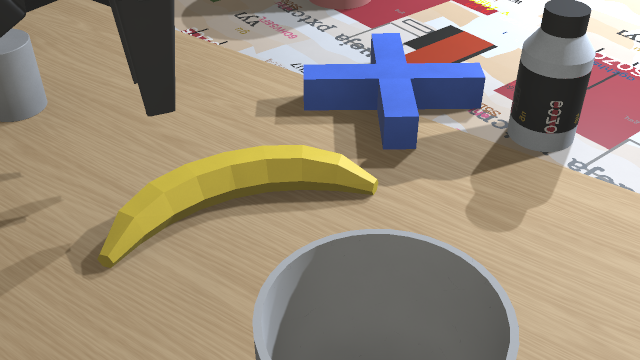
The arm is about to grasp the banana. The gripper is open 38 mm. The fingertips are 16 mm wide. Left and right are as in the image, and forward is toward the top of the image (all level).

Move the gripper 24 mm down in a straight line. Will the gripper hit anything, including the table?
No
